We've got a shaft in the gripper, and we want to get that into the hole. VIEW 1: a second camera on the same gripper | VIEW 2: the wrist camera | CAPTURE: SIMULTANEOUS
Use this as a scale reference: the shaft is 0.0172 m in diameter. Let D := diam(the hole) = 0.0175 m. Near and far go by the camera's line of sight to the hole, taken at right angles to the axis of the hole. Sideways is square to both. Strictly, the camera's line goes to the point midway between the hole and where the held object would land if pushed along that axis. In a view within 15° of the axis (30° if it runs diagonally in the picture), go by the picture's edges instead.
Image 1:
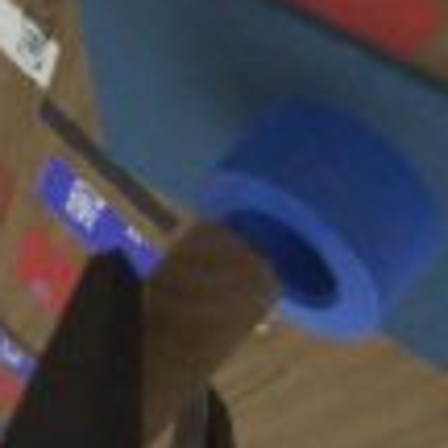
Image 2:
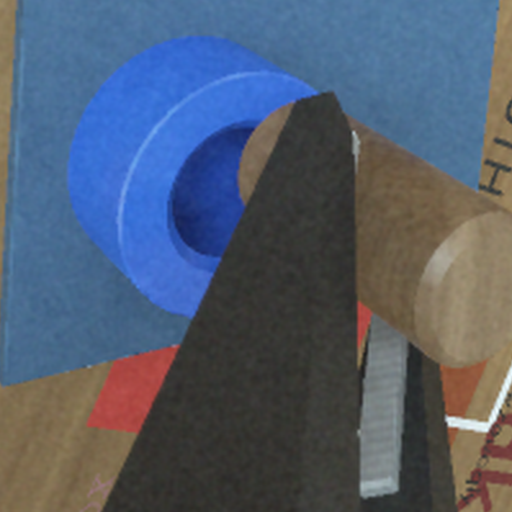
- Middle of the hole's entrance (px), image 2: [240, 196]
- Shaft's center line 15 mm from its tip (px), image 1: [175, 328]
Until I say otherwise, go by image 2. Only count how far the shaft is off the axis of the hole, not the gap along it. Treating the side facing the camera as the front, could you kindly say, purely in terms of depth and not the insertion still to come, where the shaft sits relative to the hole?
Behind it
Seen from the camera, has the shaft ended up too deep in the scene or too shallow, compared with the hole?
Too deep
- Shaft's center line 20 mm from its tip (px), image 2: [378, 219]
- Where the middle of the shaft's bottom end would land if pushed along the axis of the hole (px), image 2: [287, 156]
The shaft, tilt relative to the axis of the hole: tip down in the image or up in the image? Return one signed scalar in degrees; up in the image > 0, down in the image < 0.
0
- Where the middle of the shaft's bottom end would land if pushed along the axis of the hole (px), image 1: [245, 253]
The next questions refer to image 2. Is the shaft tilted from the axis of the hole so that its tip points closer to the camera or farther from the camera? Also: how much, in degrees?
0°
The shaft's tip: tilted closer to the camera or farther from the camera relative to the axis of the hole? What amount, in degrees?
0°
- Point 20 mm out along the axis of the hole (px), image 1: [192, 358]
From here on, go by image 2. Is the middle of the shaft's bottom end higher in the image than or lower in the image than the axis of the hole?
Higher
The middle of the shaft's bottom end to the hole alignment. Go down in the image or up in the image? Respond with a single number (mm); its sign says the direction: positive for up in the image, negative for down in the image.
-8
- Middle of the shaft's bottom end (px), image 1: [240, 258]
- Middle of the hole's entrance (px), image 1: [281, 260]
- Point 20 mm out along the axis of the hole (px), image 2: [322, 262]
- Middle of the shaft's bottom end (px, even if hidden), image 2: [291, 159]
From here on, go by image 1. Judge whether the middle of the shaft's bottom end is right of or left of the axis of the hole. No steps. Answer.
Left
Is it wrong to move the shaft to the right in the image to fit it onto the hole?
No
